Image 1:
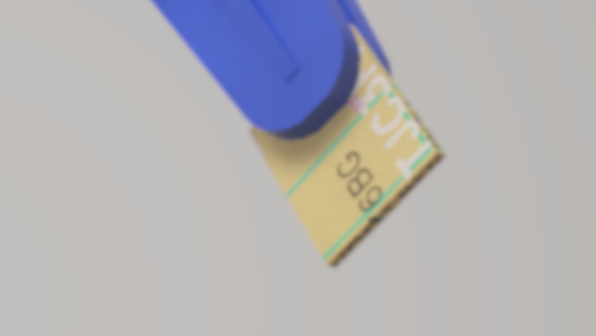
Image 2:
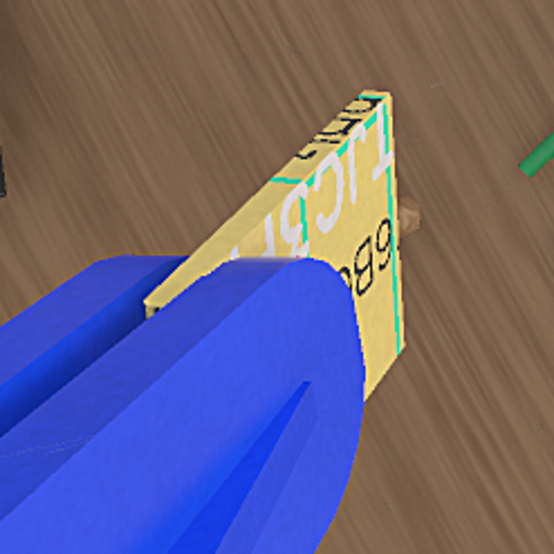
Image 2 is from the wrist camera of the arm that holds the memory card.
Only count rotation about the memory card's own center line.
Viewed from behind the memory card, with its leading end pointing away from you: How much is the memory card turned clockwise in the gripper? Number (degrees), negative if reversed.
5
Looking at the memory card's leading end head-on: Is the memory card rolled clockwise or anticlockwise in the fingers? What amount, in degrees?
anticlockwise, 5°
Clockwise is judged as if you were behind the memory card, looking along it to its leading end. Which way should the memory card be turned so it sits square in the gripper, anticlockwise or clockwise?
anticlockwise
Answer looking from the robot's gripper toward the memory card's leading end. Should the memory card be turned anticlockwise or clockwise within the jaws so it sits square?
anticlockwise
